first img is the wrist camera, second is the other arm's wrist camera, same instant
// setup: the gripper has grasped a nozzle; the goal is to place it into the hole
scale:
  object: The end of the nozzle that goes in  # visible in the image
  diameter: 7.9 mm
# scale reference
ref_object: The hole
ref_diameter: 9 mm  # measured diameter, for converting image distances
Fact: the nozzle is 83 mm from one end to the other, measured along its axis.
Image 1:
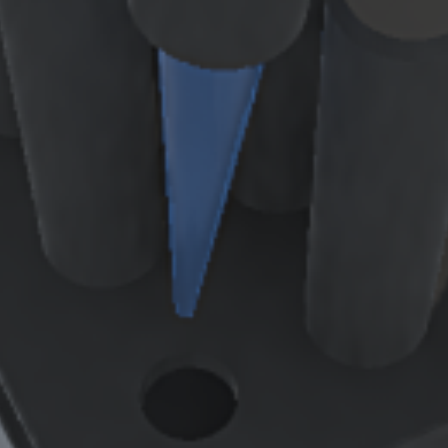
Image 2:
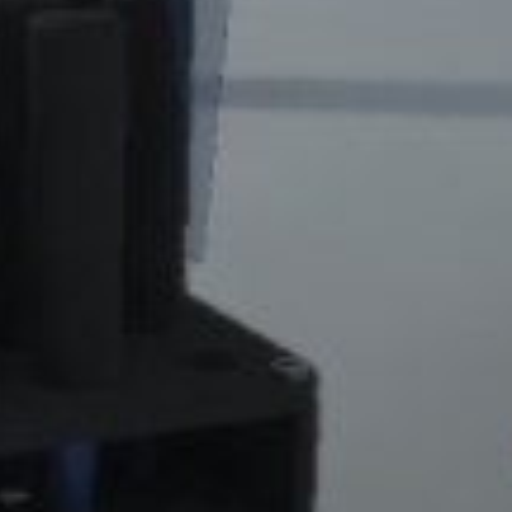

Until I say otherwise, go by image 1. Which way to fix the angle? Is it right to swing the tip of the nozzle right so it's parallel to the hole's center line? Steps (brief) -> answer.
Tip at (184, 309)
30 mm back along its center line: (208, 83)
If it were straight, that would be at (171, 86)
The difference has a component of 36.7 px right
At about 14.61 px/mm, that's 36.7 / 14.61 = 2.5 mm
Its back end leans asin(2.5 / 30) = 5° that way, so its tip points left
Answer: yes
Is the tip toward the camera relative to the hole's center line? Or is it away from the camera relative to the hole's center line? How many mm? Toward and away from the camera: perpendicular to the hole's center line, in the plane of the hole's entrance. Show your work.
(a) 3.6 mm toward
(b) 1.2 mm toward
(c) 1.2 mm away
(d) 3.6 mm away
Image 1: tip at (184, 309), hole at (189, 395)
Image 2: tip at (197, 261), hole at (204, 361)
Let g be the gap along the axis, d the offset away from image 1's camera, and s the offset to the right in image 1
s ≈ 0.0 mm
In image 1 it looks 7.2 mm out along the axis: 0.46 g + 0.89 d = 7.2
In image 2 it looks 12.7 mm out along the axis: 0.95 g - 0.02 d + 0.31 s = 12.7
Solving: g = 13.4 mm, d = 1.2 mm
Answer: c
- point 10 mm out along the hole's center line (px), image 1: (186, 342)
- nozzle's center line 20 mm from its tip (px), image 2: (199, 104)
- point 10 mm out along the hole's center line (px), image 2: (206, 286)
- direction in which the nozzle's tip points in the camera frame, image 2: [-0.02, 0.98, 0.18]
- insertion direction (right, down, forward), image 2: [-0.04, 0.96, 0.26]
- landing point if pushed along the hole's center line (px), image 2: (194, 361)
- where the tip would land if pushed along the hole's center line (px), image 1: (188, 383)
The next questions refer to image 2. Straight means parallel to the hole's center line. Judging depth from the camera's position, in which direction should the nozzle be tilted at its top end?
Toward the camera's position
